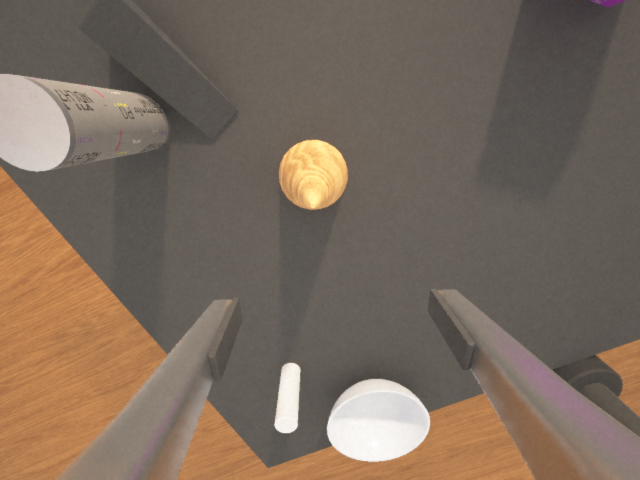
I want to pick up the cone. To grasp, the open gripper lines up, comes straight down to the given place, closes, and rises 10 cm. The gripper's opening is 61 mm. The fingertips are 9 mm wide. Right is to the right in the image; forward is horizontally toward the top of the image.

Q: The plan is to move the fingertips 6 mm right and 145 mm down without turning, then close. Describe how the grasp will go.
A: It's held firmly, and lifts cleanly.

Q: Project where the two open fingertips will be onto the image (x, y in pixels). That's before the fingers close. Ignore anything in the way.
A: [290, 199] and [369, 195]
